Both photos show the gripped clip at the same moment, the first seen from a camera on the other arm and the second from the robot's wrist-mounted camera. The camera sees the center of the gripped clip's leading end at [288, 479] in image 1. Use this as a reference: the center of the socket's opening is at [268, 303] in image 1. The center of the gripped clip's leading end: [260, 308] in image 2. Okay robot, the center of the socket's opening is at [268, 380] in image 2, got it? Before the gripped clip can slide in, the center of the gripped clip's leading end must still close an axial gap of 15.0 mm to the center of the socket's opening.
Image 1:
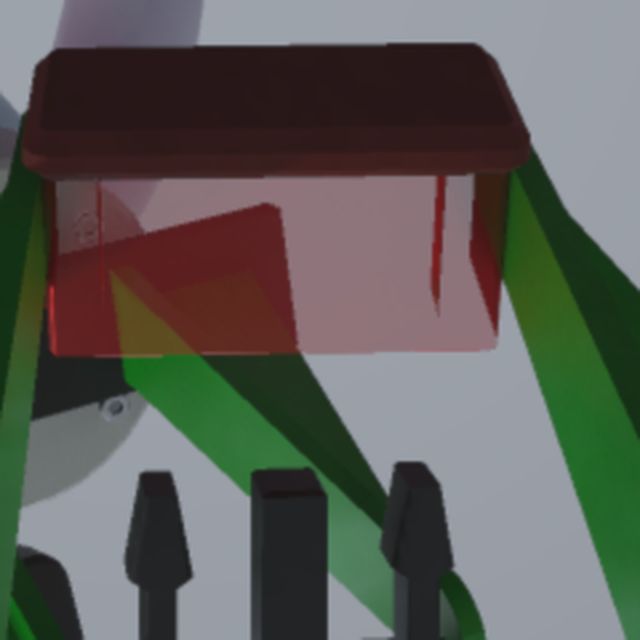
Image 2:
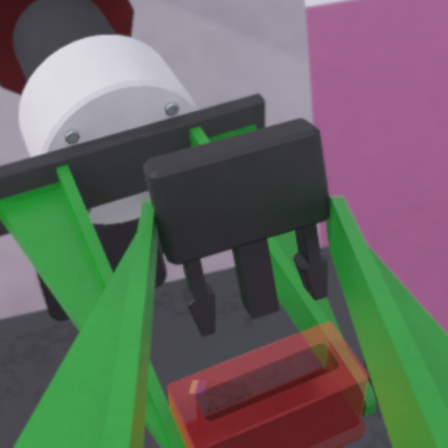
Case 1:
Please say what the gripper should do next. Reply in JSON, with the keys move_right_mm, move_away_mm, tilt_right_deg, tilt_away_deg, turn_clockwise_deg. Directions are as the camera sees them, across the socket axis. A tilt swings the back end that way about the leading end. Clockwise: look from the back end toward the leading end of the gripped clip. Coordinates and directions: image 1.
{"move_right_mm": -2.3, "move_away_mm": 7.3, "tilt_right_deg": -1, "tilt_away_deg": 20, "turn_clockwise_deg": -6}
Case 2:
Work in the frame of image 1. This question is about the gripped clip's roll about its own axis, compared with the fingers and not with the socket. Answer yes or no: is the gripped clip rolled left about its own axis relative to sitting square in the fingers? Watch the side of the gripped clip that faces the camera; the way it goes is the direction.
Yes
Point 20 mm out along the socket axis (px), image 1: [266, 466]
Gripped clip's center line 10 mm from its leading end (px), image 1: [288, 581]
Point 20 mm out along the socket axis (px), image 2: [270, 323]
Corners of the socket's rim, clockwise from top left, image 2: [193, 394], [324, 341], [341, 367], [207, 423]
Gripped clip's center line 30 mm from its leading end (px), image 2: [238, 182]
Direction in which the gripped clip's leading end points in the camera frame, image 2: [0.18, 0.93, 0.31]
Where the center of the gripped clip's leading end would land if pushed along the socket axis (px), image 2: [259, 351]
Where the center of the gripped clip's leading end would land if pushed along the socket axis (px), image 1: [291, 350]
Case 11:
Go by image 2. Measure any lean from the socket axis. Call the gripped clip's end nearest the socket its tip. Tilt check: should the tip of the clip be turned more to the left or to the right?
left
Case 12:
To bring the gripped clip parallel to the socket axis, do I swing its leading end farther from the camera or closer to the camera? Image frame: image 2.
Farther
